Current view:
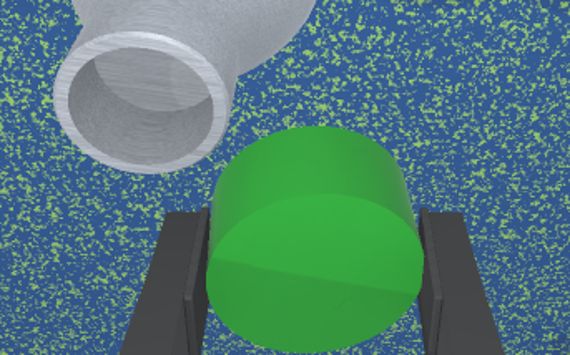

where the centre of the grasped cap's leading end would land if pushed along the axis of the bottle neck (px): [310, 196]
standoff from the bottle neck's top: 0.14 cm
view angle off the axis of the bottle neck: 40°

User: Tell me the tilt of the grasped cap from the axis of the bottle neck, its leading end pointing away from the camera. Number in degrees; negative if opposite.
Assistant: 1

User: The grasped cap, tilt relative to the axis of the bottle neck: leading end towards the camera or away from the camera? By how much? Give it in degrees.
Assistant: away, 1°
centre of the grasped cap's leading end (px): [310, 203]
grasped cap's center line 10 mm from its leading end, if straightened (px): [309, 253]

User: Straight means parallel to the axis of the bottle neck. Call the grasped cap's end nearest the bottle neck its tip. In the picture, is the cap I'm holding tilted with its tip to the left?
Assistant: Yes

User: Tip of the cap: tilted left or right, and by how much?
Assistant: Left by 5°
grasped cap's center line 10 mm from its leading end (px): [314, 252]
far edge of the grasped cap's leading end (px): [293, 273]
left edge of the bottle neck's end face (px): [55, 95]

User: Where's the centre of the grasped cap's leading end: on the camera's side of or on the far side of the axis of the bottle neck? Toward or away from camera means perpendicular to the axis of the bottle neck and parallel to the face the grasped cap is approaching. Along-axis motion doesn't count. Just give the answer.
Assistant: far side
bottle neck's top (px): [141, 108]
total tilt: 5°
